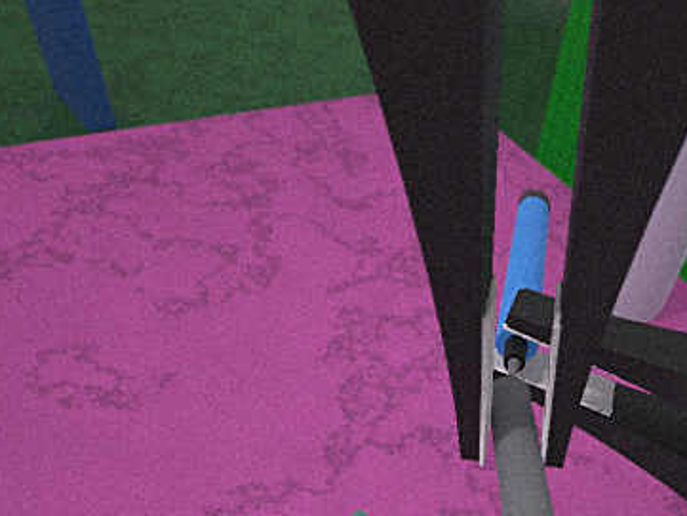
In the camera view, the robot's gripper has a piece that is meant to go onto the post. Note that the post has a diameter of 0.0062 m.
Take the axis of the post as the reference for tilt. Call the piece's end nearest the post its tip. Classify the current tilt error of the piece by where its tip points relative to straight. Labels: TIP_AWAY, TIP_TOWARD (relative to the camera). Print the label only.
TIP_TOWARD
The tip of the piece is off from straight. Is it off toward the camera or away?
toward
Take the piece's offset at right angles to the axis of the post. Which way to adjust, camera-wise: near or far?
Far.
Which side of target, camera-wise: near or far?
Near.
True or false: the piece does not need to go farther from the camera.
False
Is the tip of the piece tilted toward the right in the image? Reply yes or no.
no
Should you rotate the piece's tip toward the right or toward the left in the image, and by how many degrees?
Toward the right, 10.7°
